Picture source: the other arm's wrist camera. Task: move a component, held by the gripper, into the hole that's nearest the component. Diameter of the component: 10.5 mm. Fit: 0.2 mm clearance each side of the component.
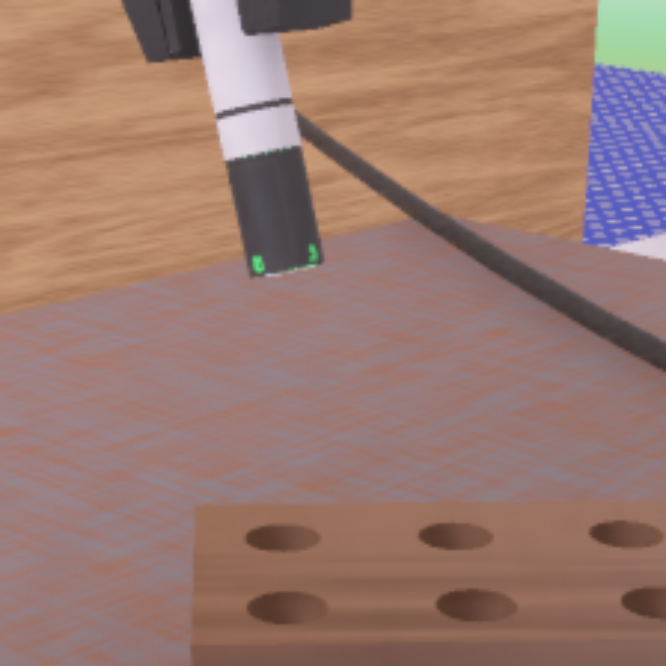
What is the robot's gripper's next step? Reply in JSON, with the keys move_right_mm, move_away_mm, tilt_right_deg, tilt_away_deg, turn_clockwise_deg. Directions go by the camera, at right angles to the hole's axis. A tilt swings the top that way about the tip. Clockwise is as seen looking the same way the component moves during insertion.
{"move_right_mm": -0.8, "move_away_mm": -2.1, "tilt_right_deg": 12, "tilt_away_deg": -12, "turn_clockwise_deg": 0}
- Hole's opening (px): (282, 537)
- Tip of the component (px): (287, 271)
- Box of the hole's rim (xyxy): [244, 524, 320, 552]
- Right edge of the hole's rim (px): (320, 538)
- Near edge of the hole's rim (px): (282, 552)
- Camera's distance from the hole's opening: 27.9 cm
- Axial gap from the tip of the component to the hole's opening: 38.0 mm
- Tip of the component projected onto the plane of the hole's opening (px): (288, 532)
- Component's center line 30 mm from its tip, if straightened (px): (287, 41)
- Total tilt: 17°
